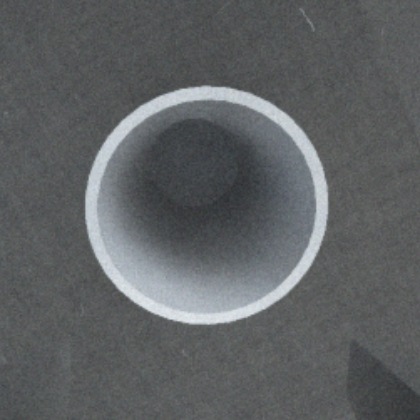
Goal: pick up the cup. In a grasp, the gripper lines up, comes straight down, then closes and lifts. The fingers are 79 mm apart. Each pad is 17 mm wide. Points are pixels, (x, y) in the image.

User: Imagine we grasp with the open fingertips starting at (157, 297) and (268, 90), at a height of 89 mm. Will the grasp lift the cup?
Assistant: Yes
